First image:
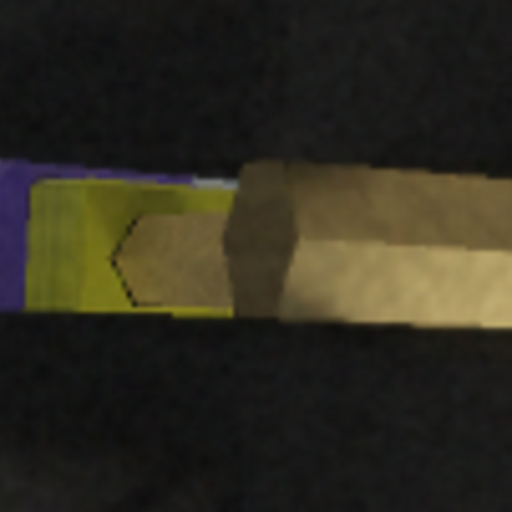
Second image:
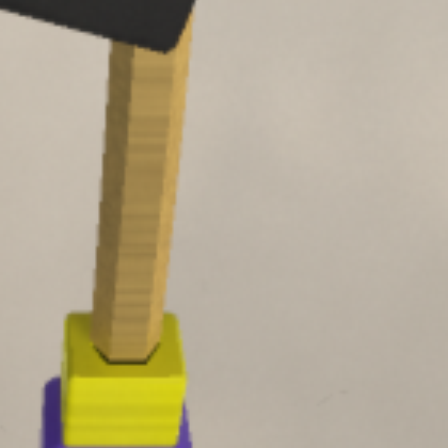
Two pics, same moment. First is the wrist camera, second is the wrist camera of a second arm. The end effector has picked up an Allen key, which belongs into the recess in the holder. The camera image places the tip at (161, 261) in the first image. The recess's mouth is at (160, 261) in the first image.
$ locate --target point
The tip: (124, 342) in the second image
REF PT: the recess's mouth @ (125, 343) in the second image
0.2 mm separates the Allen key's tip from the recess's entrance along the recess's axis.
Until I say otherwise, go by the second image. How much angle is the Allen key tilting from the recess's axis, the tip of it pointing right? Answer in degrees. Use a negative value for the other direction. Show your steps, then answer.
Tip at (124, 342)
20 mm back along its center line: (141, 153)
If it were straight, that would be at (144, 154)
The difference has a component of 2.3 px left
At about 12.62 px/mm, that's 2.3 / 12.62 = 0.2 mm
Its tail end leans asin(0.2 / 20) = 1° that way, so its tip points right
Answer: 1
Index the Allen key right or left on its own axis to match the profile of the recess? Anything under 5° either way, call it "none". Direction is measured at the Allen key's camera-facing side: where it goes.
none
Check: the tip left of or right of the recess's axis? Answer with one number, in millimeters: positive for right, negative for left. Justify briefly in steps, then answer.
Tip at (124, 342), recess at (125, 343)
Gap along the axis ≈ 0.2 mm
Pushed straight in, it lands at (124, 343)
Its miss has a component of 0.5 px left
Scale that way ≈ 11.43 px/mm
Offset = 0.5 / 11.43 = 0.0 mm
Answer: 0.0
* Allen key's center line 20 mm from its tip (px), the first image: (310, 262)
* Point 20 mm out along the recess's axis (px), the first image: (312, 264)
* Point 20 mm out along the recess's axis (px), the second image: (144, 156)
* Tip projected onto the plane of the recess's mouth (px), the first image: (160, 261)
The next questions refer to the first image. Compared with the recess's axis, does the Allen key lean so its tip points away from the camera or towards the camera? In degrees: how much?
0°
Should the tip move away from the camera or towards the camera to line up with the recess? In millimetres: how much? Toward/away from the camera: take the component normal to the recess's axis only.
0.0 mm
